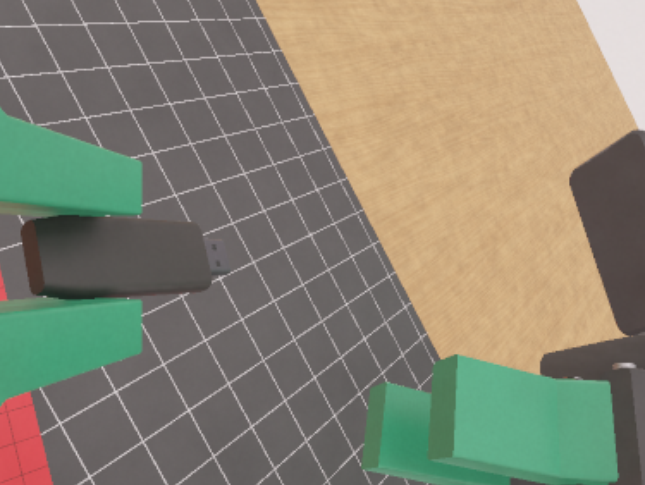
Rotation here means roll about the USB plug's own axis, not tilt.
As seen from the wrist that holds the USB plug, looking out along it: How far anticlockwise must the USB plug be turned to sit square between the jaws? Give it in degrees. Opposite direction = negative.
-19
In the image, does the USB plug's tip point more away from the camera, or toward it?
Away
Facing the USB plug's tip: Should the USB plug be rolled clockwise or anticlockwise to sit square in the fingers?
Anticlockwise
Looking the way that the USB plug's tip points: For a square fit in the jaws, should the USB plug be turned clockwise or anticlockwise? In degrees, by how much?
Clockwise, 19 degrees
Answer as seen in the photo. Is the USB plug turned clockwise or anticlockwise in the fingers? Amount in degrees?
Anticlockwise, 19 degrees
